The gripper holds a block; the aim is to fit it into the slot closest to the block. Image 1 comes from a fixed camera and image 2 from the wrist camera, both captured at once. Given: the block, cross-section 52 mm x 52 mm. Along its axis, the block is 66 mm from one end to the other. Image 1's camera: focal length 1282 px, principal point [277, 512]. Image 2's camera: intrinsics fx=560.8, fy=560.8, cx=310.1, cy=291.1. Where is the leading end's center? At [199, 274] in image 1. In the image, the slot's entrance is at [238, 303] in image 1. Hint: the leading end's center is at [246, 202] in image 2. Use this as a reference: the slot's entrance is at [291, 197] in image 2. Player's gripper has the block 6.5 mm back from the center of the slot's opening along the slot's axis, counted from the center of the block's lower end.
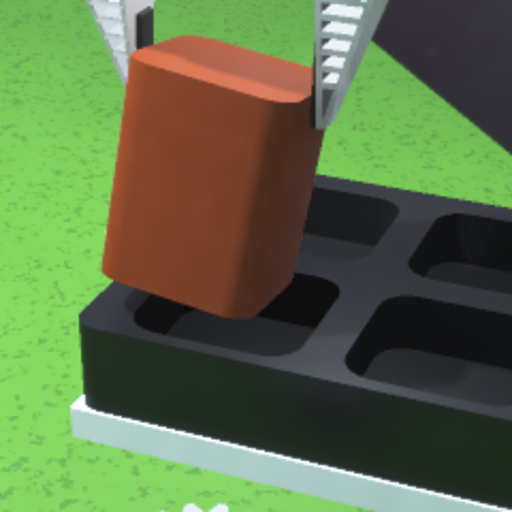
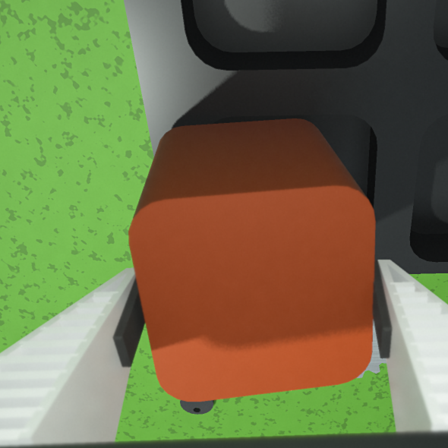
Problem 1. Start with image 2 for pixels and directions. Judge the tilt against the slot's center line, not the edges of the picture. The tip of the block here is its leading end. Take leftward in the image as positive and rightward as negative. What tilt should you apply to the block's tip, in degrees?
-6°

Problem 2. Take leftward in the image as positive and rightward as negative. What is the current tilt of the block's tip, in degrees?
6°

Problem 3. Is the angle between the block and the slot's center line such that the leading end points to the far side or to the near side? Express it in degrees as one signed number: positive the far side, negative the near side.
9

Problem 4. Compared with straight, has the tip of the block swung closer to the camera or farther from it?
farther

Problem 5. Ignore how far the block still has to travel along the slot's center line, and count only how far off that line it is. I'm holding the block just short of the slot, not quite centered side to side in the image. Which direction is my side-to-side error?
Leftward.

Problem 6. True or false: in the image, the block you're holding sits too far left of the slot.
True

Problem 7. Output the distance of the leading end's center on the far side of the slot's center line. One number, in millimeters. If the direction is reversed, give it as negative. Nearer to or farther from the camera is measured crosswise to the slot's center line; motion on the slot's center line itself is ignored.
0.0
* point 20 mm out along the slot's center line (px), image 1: [239, 246]
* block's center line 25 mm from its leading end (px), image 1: [212, 200]
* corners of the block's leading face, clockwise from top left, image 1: [91, 273], [158, 229], [299, 275], [245, 324]
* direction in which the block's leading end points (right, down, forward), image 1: [-0.20, 0.83, 0.52]
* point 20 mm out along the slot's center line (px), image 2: [291, 227]
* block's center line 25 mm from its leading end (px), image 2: [251, 232]
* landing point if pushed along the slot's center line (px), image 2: [248, 193]
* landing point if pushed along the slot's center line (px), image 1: [199, 292]
